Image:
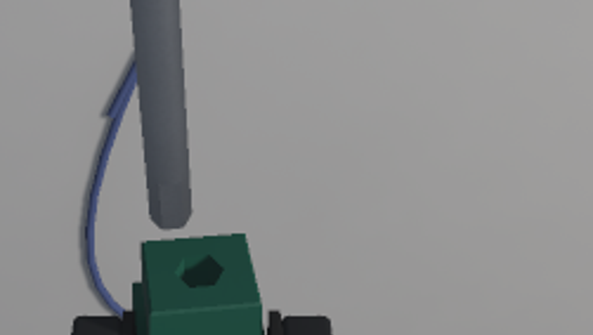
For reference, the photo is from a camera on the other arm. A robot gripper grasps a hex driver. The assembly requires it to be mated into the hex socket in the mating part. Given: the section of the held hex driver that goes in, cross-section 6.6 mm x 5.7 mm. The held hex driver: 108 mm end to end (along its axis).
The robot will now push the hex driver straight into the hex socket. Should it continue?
No. Tilt the hex driver's rear end 2.8° right and 2.2° away from the camera, pivoting on its leading end. Move the hex driver 4.3 mm right and 9.9 mm toward the camera. Then guide it straight in.

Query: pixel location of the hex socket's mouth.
(199, 270)

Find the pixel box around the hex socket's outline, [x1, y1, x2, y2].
[175, 254, 223, 287]

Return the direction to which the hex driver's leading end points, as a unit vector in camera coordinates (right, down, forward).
[0.04, 0.81, 0.59]

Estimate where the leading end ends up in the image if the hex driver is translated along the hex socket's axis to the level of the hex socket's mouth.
(171, 224)

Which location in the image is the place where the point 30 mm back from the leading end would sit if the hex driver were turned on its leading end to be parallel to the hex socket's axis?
(170, 57)
